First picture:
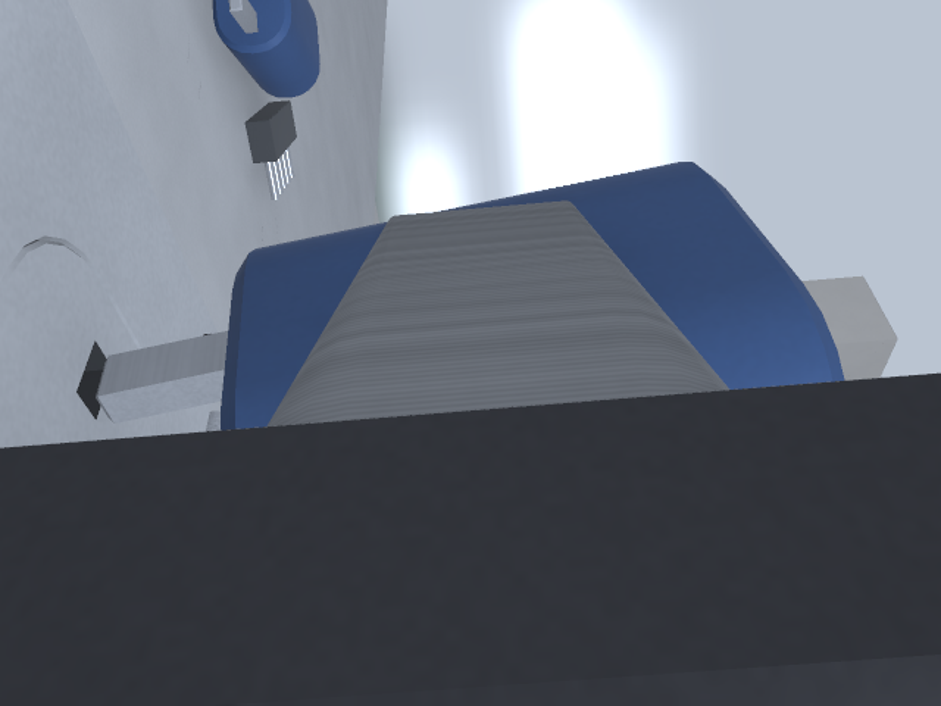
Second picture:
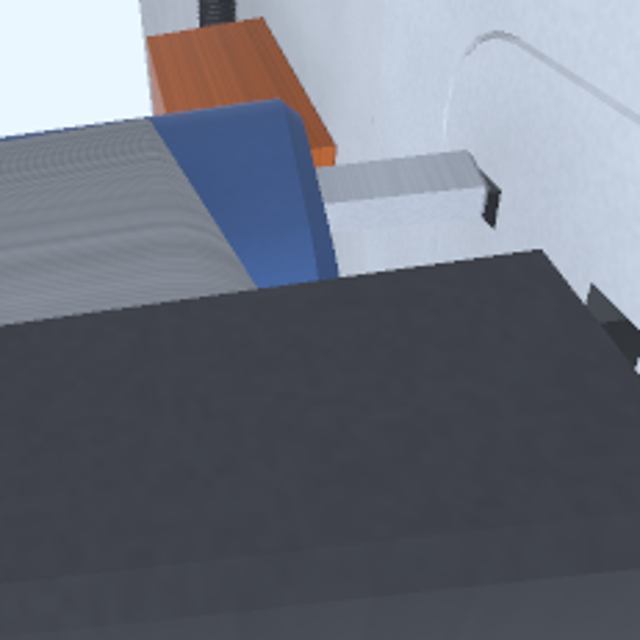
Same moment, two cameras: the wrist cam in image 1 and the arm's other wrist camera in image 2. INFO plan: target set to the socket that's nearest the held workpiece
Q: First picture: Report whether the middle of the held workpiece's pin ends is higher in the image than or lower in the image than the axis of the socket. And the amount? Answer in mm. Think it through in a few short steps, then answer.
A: Leading end at (86, 469), socket at (64, 470)
Gap along the axis ≈ 2.0 mm
Pushed straight in, it lands at (65, 471)
Its miss has a component of 1.1 px down in the image
Scale that way ≈ 10.74 px/mm
Offset = 1.1 / 10.74 = 0.1 mm
=> 0.1 mm lower

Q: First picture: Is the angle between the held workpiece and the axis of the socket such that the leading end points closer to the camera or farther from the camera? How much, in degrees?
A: 3° closer

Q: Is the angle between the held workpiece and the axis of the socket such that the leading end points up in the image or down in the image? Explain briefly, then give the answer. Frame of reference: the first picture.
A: Leading end at (86, 469)
50 mm back along its center line: (604, 359)
If it were straight, that would be at (620, 427)
The difference has a component of 70.6 px up in the image
At about 10.64 px/mm, that's 70.6 / 10.64 = 6.6 mm
Its rear end leans asin(6.6 / 50) = 8° that way, so its leading end points down in the image
=> Down

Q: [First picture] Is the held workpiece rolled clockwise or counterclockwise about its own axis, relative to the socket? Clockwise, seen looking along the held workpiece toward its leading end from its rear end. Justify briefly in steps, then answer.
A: Across its leading end, its midline runs from (76, 455) to (95, 483)
Matched to the socket, that would run from (76, 457) to (96, 481)
So it's rolled about 7° clockwise
=> Clockwise

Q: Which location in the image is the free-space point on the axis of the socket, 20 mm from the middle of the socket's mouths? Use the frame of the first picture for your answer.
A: (275, 453)

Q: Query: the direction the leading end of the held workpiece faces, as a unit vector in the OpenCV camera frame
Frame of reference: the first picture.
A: [-0.98, 0.21, -0.04]

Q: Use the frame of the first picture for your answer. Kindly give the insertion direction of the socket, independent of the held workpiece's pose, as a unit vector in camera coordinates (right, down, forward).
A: [-1.00, 0.08, 0.03]

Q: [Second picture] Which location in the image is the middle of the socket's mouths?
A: (537, 253)

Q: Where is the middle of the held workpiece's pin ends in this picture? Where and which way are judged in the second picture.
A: (514, 255)

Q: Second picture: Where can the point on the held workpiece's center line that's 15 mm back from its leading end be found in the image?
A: (341, 271)

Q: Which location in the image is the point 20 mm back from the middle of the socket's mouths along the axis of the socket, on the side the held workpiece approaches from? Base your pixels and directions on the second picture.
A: (313, 285)

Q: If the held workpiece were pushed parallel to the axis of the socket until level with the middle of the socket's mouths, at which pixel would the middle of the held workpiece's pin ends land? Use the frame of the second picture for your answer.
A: (537, 252)
